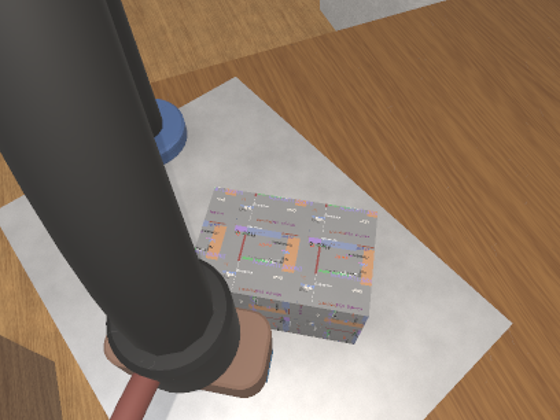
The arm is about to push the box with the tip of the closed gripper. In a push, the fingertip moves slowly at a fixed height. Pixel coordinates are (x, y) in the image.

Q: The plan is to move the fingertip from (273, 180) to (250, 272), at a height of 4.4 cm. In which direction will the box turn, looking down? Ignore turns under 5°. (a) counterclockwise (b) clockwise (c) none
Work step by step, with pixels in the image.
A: In the image, it goes mostly down.
The center of mass is at (285, 266).
The push's line passes left of the center of mass.
Pushing down, left of the center of mass, turns it counterclockwise.
Answer: a
